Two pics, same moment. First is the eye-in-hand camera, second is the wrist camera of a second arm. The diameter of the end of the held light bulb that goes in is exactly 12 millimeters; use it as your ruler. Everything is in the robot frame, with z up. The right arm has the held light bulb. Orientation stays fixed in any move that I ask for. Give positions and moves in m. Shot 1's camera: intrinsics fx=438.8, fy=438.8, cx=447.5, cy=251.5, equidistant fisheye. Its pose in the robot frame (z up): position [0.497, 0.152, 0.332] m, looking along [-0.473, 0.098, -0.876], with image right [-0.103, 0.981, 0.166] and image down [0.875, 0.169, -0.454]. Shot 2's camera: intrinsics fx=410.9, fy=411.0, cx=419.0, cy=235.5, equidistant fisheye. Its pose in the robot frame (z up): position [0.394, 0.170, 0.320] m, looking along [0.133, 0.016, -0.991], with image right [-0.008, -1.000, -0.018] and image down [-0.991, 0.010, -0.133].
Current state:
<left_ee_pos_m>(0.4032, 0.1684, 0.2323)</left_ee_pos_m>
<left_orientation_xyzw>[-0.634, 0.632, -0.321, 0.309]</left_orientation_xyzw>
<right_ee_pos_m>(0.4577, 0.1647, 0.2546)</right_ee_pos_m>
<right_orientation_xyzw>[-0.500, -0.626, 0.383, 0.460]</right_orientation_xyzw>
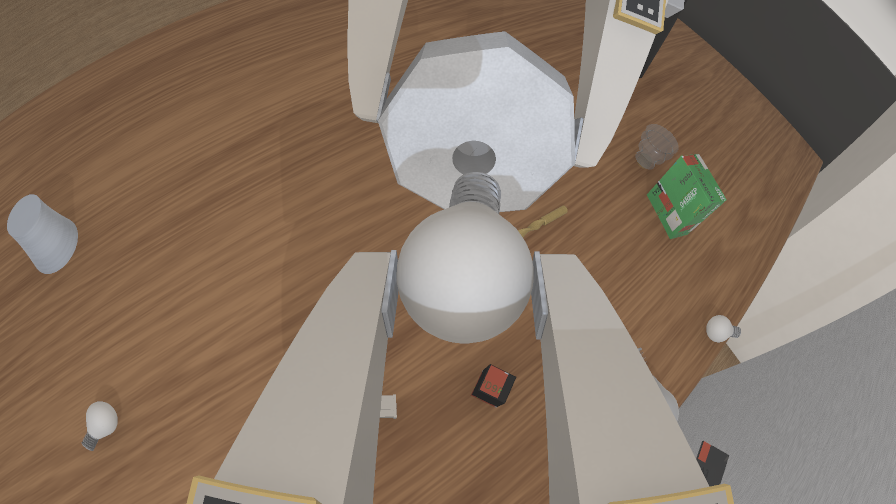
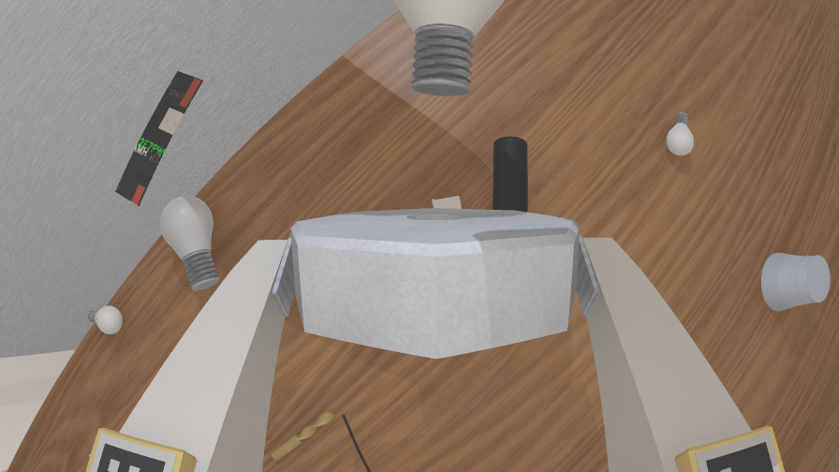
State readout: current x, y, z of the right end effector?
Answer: (0.4577, 0.1647, 0.2546)
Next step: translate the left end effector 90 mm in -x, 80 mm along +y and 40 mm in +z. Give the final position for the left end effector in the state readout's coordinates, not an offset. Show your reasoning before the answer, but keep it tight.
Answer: Now at (0.4032, 0.1684, 0.2323)
Move by (-0.0900, 0.0800, 0.0400)
x: 0.4032 - 0.0900 = 0.3132
y: 0.1684 + 0.0800 = 0.2484
z: 0.2323 + 0.0400 = 0.2723
Answer: (0.3132, 0.2484, 0.2723)
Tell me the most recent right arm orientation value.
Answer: [-0.500, -0.626, 0.383, 0.460]
